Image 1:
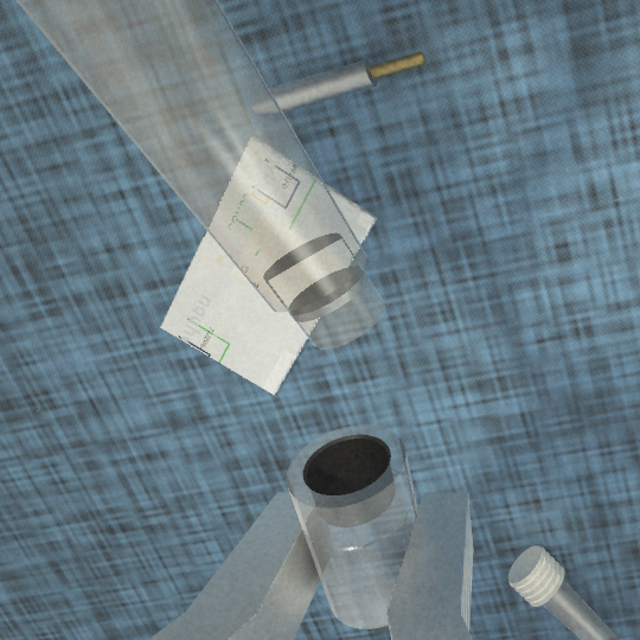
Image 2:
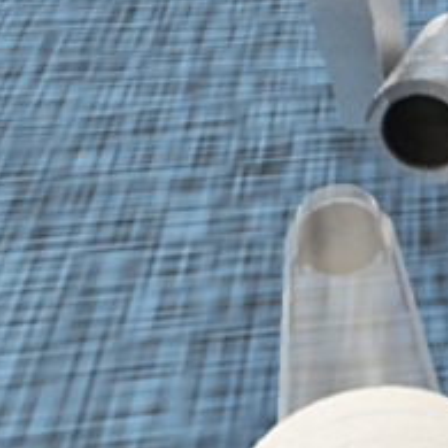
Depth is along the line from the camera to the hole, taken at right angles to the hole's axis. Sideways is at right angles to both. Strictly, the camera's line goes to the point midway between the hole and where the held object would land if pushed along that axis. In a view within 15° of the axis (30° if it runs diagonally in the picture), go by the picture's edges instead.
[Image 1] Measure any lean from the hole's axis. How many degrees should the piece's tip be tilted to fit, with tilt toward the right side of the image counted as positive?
-19°
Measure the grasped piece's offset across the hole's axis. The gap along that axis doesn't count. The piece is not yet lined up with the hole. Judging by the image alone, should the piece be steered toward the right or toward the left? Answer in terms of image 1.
Toward the left
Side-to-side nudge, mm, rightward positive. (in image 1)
-4.0 mm
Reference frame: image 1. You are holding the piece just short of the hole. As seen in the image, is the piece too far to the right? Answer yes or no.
Yes
